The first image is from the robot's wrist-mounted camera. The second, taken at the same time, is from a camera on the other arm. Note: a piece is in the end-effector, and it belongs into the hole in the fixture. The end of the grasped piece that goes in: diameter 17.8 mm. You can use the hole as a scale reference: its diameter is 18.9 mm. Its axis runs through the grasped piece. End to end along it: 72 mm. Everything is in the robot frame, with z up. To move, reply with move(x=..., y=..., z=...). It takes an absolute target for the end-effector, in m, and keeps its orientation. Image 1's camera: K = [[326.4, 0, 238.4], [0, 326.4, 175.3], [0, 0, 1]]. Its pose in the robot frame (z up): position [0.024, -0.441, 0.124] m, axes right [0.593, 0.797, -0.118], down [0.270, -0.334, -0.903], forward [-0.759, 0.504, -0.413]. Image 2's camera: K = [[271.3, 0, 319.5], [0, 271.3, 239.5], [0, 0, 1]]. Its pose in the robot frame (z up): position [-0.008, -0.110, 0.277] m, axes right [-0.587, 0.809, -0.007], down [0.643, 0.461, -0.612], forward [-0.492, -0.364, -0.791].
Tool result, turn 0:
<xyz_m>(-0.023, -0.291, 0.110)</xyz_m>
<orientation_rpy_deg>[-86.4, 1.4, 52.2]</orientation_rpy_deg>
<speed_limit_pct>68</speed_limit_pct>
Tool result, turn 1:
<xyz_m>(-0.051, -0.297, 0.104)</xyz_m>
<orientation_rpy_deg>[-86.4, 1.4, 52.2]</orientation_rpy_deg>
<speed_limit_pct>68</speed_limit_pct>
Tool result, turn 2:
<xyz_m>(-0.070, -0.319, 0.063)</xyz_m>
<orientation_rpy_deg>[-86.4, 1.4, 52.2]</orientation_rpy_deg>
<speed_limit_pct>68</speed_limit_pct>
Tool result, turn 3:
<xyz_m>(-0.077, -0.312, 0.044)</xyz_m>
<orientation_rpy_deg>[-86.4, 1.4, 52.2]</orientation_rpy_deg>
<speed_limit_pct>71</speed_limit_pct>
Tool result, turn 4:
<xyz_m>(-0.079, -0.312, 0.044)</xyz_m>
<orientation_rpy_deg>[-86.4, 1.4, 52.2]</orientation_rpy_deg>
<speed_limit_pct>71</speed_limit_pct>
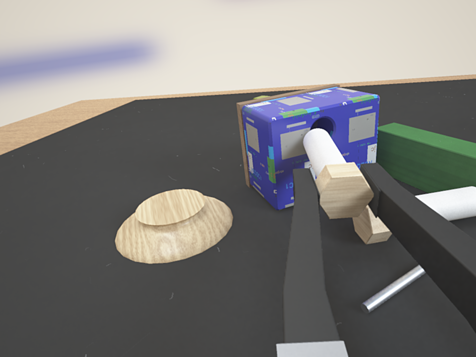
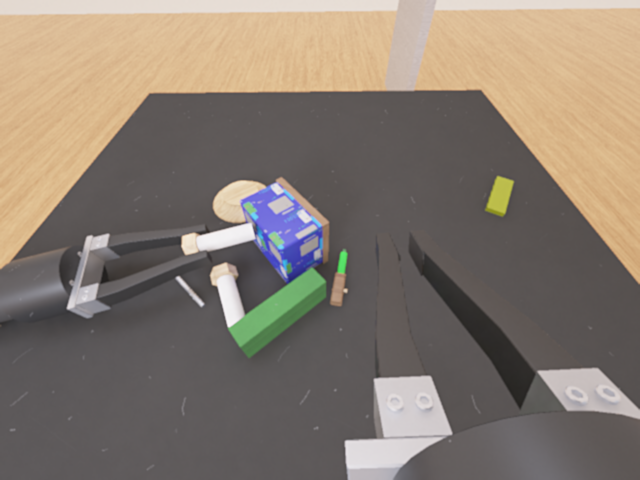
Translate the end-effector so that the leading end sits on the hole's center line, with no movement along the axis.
move(x=-0.077, y=-0.305, z=0.048)
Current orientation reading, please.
[-86.4, 1.4, 52.2]
